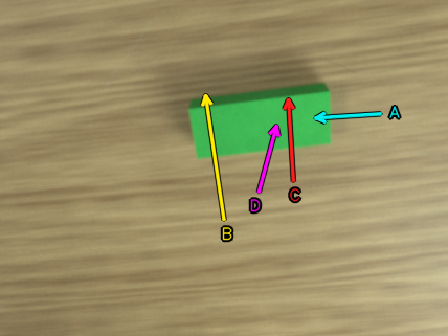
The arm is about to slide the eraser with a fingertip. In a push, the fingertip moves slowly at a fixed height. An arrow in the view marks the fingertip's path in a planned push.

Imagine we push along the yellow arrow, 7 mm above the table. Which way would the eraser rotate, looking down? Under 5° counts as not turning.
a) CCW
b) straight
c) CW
c
